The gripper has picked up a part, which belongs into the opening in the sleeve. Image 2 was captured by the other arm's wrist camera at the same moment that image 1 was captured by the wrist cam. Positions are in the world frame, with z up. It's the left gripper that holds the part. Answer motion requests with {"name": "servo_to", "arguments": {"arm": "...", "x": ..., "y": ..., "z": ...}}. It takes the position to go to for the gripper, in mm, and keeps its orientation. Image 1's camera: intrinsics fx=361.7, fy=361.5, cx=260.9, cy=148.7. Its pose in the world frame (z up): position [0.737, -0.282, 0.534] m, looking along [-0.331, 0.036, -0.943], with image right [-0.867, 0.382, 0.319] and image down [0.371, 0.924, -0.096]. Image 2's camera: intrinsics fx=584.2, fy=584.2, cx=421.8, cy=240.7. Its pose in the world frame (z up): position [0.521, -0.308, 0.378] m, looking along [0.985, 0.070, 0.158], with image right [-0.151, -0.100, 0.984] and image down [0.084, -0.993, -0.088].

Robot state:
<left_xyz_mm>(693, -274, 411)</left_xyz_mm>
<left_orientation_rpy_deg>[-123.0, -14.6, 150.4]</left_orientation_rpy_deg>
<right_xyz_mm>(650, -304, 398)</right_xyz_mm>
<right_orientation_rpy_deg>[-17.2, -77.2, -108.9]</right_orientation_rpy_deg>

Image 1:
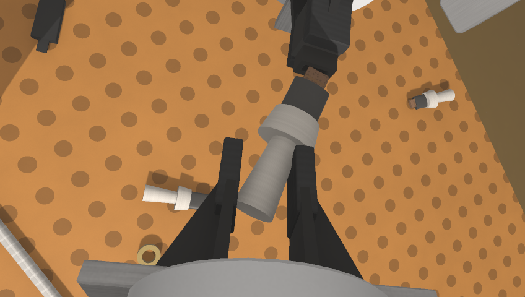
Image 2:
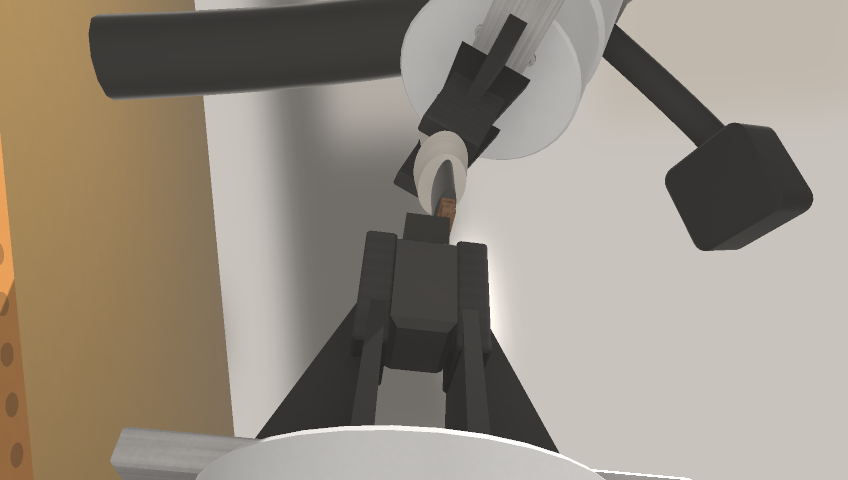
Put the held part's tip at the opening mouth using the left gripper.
{"name": "servo_to", "arguments": {"arm": "left", "x": 691, "y": -276, "z": 405}}

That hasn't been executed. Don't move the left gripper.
{"name": "servo_to", "arguments": {"arm": "left", "x": 693, "y": -274, "z": 411}}
